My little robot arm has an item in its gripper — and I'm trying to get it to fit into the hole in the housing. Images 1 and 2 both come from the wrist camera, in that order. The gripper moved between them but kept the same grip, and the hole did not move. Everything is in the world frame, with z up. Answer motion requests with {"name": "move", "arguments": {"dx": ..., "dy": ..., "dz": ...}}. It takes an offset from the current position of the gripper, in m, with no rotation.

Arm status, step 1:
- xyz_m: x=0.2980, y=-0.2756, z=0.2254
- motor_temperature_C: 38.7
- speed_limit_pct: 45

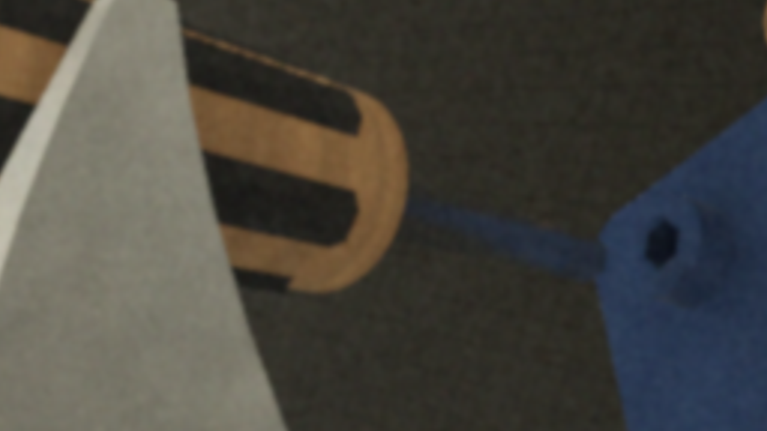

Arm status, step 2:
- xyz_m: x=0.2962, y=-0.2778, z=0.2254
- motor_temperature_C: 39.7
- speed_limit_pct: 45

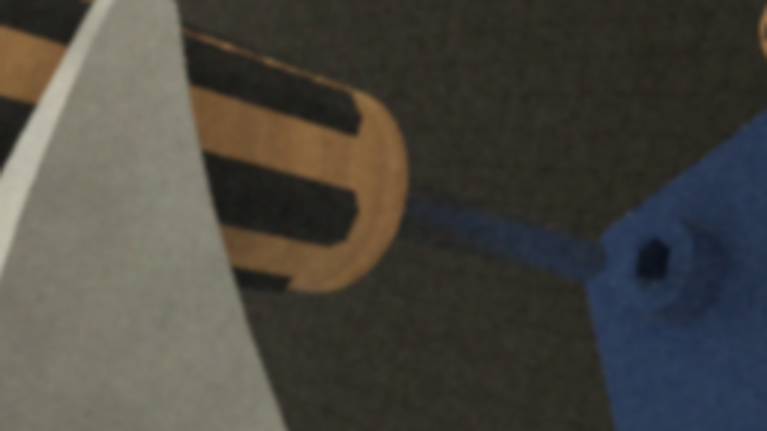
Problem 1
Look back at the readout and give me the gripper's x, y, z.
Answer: x=0.2962, y=-0.2778, z=0.2254
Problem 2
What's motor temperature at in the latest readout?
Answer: 39.7 C
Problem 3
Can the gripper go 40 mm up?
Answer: {"name": "move", "arguments": {"dx": 0.0000, "dy": 0.0000, "dz": 0.0400}}
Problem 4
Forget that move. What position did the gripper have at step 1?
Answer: x=0.2980, y=-0.2756, z=0.2254
